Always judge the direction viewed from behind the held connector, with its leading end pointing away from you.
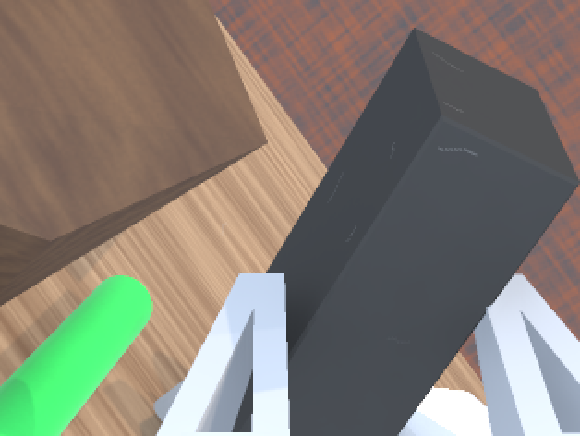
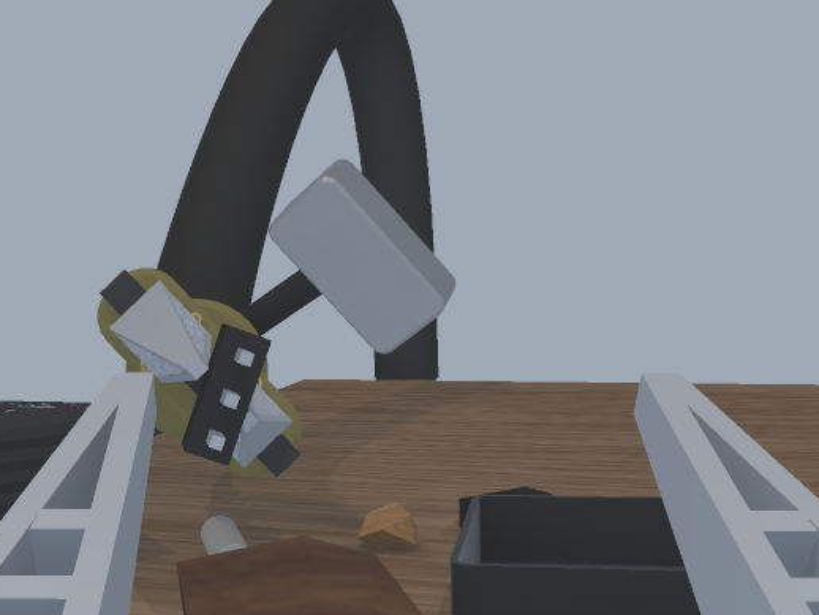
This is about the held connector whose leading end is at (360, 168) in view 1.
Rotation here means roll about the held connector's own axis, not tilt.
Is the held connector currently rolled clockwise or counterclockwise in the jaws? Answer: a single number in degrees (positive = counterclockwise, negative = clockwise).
-28
